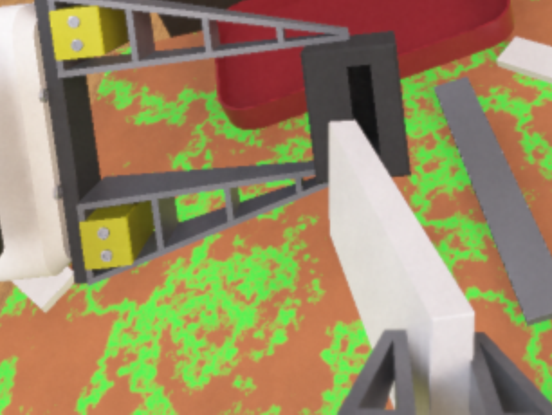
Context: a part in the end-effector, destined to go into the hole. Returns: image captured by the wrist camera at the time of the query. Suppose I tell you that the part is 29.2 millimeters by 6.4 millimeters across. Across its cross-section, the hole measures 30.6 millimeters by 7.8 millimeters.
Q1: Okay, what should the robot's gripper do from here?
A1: Tilt the part's tail end 15.0° left and 6.2° up in the image, pivoting on its leading end. Turn it 6.2° counterclockwise, as seen from its tail end. Shift the part 4.3 mm right and 2.1 mm up in the image. Then slide it straight in.
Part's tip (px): [342, 176]
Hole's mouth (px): [363, 111]
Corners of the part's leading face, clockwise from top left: [329, 122], [354, 120], [354, 229], [329, 232]
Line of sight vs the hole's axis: 14.5°
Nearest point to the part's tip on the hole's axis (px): [359, 169]
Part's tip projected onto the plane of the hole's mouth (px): [350, 117]
